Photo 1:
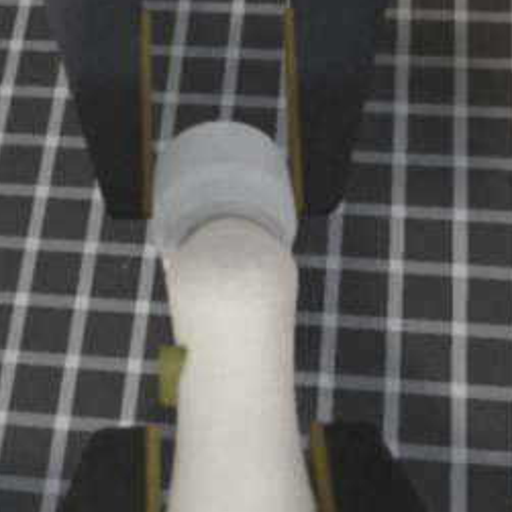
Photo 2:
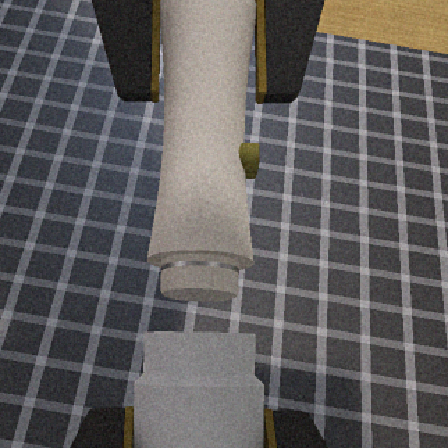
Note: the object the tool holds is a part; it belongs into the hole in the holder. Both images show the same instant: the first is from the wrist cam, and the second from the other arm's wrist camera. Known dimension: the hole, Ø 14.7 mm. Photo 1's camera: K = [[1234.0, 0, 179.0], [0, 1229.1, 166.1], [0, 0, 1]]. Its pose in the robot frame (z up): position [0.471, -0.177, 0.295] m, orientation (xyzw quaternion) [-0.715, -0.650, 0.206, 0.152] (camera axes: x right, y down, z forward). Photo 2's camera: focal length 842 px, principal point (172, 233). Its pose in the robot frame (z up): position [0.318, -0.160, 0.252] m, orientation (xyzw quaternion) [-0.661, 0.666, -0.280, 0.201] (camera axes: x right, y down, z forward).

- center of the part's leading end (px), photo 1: (231, 253)
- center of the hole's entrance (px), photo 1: (227, 256)
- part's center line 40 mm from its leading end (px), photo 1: (239, 479)
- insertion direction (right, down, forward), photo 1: [-0.01, -0.48, 0.88]
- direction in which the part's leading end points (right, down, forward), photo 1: [0.01, -0.57, 0.82]
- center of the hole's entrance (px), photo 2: (199, 333)
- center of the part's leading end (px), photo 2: (199, 295)
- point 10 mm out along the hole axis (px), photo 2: (200, 274)
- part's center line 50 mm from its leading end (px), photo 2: (207, 20)
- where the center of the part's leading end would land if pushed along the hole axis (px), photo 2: (198, 332)
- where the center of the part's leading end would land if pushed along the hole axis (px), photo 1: (229, 230)

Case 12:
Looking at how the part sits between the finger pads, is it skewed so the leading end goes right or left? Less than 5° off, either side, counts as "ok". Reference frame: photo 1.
ok

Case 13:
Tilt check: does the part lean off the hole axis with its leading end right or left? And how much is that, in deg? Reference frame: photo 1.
right, 1.7°

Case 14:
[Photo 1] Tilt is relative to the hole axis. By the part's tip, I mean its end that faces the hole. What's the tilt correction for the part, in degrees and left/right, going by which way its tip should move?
1.7° left

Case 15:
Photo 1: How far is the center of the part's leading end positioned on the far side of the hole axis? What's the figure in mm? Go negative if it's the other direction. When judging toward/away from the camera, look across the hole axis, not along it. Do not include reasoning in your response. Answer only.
-4

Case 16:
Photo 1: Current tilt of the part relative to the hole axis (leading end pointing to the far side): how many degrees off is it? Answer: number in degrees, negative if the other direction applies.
-6.2

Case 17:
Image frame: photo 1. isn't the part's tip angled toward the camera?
yes
